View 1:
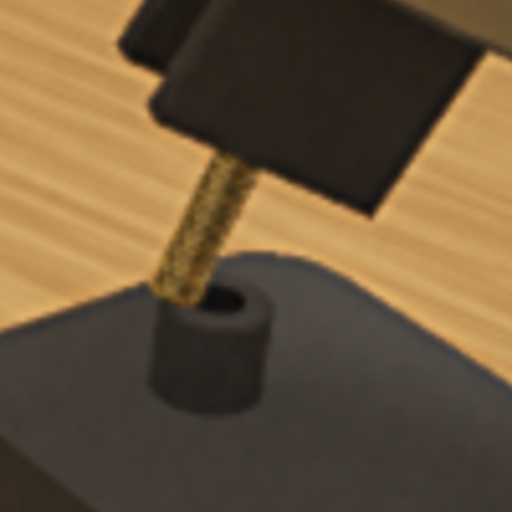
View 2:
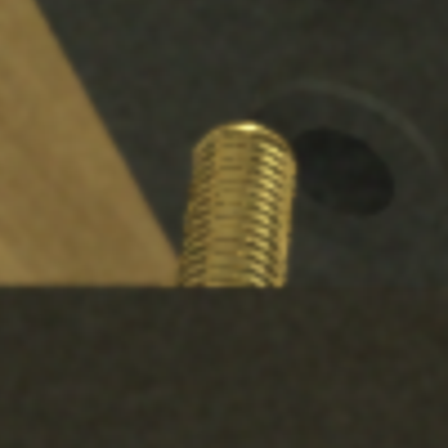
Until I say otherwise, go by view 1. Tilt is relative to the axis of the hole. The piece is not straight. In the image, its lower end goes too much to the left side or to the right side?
left

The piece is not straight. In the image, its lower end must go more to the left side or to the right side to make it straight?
right

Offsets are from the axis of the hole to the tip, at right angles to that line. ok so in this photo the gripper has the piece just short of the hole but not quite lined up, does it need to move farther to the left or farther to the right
farther to the right

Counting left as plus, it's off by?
4.3 mm

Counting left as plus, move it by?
-4.3 mm

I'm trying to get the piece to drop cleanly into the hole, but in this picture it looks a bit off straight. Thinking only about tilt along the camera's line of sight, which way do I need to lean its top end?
Toward the camera

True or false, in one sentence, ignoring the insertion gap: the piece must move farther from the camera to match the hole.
True, it must move farther from the camera.

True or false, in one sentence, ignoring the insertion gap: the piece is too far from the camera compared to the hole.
False, it is not too far from the camera.

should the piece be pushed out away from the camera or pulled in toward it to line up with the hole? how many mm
pushed out away from the camera, 1.6 mm
